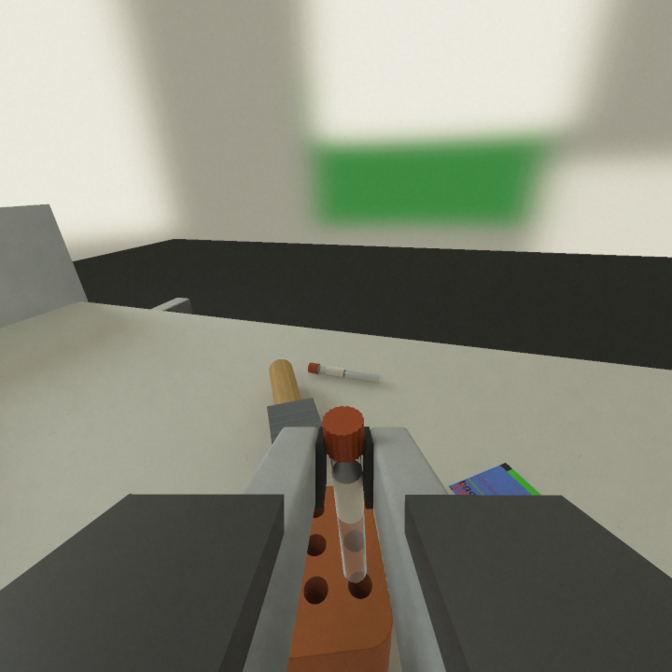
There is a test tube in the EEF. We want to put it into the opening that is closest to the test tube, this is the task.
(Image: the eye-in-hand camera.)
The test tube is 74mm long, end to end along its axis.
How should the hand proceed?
Swing the test tube's back end 2 degrees right and 3 degrees away from the camera, pivoting on its bottom. Move the test tube 0.19 cm right and 0.28 cm away from the camera. Then push it straight in.
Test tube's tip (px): (355, 570)
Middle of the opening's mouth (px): (360, 584)
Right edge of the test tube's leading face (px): (365, 570)
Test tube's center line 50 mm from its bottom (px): (347, 481)
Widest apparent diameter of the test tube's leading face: 23 px
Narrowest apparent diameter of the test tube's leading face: 21 px
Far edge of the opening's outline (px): (359, 571)
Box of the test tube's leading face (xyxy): [344, 559, 365, 582]
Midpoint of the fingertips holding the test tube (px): (344, 454)
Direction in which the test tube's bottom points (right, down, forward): [0.06, 0.87, 0.49]
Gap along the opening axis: 1.47 cm
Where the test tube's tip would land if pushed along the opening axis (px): (355, 592)
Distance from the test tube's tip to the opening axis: 0.33 cm
